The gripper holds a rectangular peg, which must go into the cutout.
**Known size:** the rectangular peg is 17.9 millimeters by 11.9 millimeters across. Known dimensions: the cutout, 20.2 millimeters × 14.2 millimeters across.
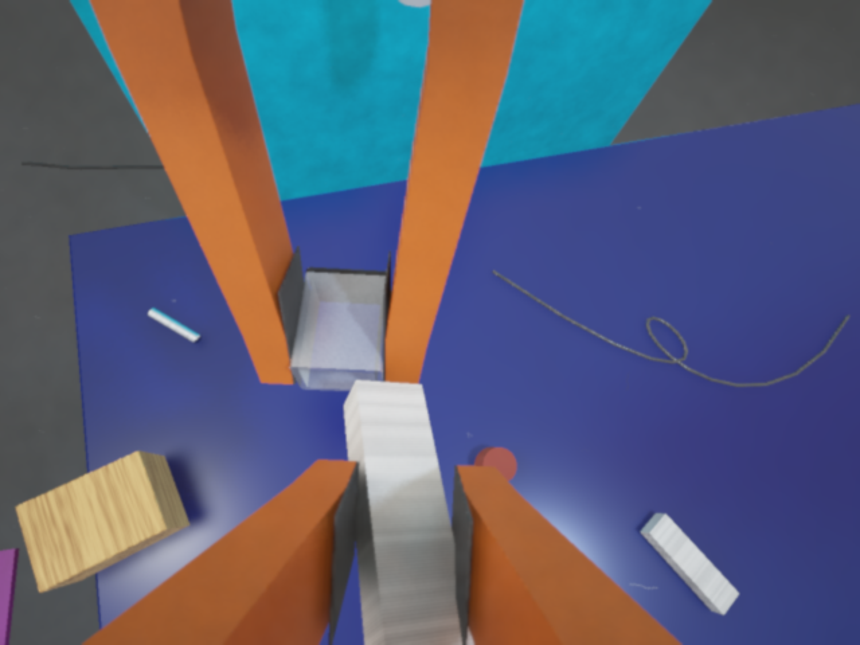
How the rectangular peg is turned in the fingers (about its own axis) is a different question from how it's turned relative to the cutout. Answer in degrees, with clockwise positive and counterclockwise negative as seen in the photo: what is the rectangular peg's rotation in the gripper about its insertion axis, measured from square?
+19.1°
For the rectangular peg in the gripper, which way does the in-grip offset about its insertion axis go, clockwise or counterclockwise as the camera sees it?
clockwise
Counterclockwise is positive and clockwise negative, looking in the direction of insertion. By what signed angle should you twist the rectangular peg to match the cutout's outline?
+20.5°
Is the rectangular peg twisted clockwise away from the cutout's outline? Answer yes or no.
Yes
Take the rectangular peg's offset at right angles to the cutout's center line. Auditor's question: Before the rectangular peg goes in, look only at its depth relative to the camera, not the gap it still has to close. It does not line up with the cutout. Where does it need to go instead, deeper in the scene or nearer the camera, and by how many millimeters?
Deeper in the scene, 7 mm
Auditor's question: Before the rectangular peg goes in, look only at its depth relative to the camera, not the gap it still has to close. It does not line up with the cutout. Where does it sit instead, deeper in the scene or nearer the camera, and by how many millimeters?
Nearer the camera, 7 mm
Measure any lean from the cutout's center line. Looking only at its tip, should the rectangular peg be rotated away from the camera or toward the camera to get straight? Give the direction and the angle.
Toward the camera, 15.1°
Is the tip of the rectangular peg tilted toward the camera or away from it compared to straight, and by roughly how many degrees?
Away from the camera, 15.1°
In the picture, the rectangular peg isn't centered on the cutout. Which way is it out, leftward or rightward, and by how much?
Rightward, 12 mm
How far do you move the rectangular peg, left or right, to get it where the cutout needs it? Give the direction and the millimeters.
12 mm left
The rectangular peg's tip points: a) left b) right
a
